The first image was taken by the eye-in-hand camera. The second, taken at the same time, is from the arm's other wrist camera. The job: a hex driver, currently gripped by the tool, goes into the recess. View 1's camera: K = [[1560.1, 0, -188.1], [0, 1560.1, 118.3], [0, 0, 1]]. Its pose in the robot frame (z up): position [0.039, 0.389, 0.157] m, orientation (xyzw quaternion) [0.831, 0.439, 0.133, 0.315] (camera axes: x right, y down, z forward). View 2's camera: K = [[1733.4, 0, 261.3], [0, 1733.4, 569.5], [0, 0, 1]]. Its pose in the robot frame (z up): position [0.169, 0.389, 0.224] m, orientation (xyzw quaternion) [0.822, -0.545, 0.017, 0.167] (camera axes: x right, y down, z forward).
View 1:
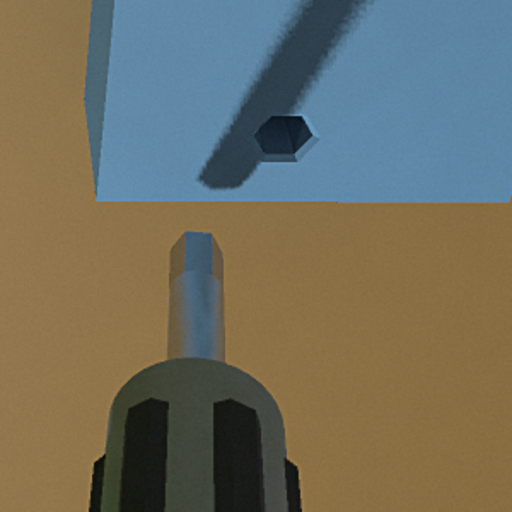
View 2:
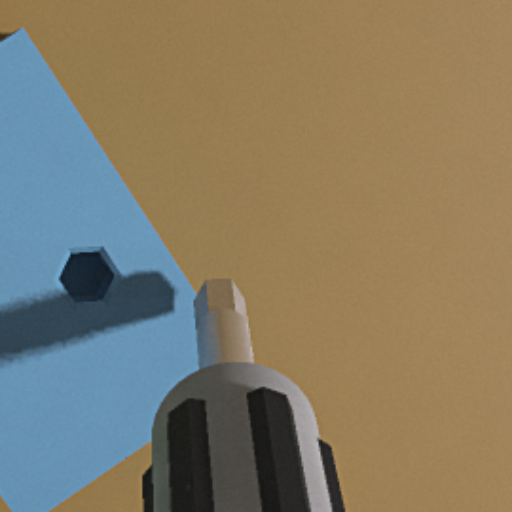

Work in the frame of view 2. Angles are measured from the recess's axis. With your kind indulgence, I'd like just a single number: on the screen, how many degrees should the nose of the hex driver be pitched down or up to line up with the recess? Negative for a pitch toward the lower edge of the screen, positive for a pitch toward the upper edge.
-16.0°

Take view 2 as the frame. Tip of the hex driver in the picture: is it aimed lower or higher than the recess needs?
higher

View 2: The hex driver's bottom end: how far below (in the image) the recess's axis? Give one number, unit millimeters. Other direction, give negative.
+2.1

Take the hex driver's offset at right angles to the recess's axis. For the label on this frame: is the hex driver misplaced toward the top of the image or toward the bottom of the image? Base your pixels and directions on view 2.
Bottom

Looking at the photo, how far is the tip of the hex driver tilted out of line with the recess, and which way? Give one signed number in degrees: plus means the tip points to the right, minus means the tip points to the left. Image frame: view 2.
7.9°

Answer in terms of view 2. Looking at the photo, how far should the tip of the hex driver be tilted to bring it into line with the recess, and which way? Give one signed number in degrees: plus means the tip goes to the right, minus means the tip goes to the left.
-7.9°
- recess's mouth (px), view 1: (284, 138)
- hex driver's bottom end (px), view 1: (196, 250)
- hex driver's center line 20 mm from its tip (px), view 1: (195, 342)
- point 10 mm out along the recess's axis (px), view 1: (300, 198)
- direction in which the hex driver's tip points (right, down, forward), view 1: [0.22, -0.41, 0.89]
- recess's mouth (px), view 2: (87, 277)
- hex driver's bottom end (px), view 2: (218, 298)
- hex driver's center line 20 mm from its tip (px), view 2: (227, 371)
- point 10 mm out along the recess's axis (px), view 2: (97, 286)
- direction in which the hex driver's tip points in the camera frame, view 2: [-0.06, -0.52, 0.85]
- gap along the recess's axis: 6.9 mm
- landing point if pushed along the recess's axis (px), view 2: (208, 292)
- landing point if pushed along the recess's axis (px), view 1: (188, 209)
